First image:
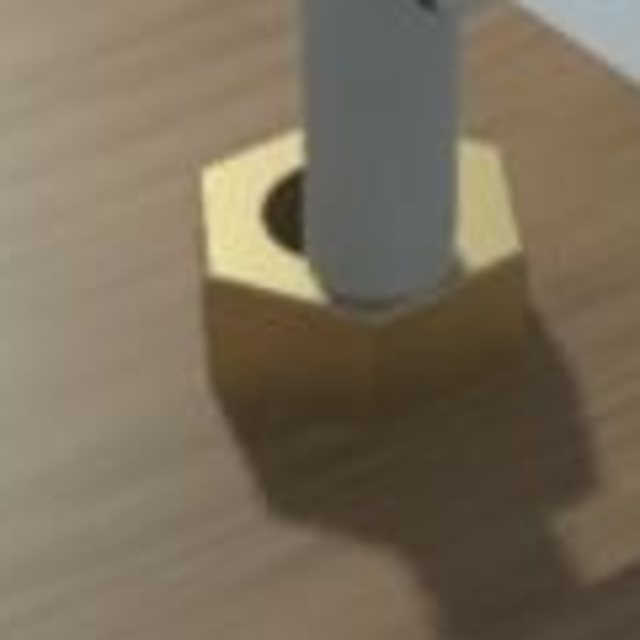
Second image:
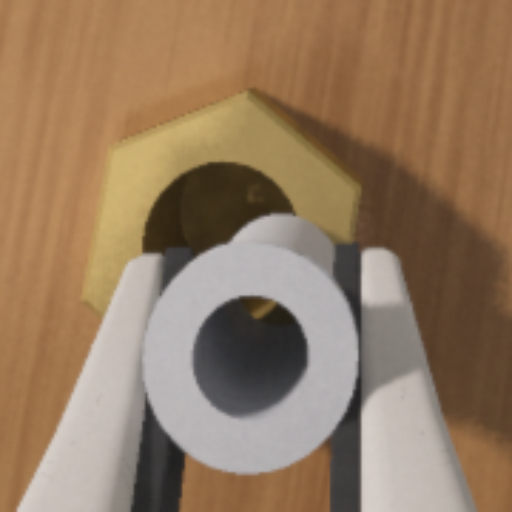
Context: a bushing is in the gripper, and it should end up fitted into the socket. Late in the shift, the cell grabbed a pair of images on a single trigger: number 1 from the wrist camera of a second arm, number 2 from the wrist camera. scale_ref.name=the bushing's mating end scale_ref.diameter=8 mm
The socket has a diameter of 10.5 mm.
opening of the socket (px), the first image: (356, 209)
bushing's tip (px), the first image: (380, 253)
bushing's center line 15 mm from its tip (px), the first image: (380, 9)
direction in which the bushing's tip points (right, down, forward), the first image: [0.13, 0.72, 0.68]
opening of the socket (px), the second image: (221, 244)
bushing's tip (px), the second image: (280, 278)
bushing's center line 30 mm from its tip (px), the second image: (254, 346)
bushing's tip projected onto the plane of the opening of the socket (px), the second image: (280, 277)
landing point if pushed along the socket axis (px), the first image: (380, 255)
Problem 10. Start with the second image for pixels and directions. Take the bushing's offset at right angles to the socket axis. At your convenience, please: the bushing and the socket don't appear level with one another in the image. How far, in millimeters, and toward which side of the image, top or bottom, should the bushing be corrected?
Toward the top, 2.1 mm
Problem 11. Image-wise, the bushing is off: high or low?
Low
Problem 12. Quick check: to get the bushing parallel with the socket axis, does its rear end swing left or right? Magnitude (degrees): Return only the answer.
0 deg
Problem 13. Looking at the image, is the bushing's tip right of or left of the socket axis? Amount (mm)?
right, 3.9 mm
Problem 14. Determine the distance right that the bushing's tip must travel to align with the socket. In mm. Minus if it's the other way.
-3.9
